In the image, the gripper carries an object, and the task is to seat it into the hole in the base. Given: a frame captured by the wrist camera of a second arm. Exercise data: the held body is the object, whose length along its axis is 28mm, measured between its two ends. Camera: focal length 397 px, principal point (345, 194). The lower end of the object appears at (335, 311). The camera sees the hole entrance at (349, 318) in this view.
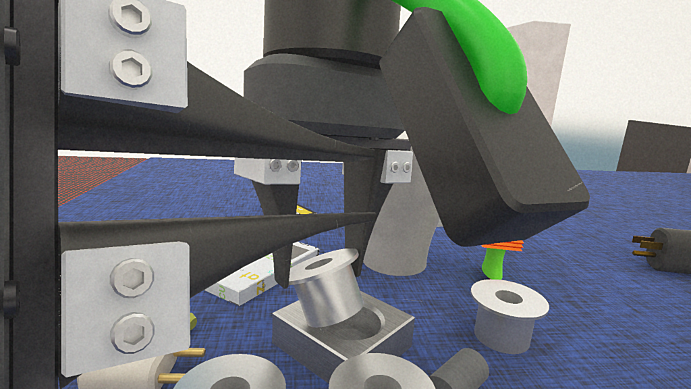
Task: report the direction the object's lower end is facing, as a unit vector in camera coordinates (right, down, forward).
[0.32, 0.94, 0.07]

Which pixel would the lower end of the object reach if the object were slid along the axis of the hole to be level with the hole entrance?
(334, 323)

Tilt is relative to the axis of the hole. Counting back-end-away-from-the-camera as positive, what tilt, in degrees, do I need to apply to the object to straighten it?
-11 degrees

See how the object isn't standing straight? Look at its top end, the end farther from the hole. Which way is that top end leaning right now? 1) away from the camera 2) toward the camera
1

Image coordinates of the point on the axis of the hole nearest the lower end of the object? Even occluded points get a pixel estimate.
(350, 307)

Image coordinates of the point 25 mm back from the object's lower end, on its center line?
(320, 269)

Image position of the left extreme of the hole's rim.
(318, 316)

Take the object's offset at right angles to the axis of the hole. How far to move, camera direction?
5.7 mm away from the camera.

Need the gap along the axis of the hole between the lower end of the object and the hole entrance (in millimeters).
7.0 mm

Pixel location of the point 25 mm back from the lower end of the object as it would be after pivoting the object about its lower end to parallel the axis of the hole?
(337, 270)

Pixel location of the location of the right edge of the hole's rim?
(381, 320)

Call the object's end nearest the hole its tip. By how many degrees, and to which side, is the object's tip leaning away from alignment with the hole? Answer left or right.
22 degrees, right

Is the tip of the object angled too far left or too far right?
Too far right
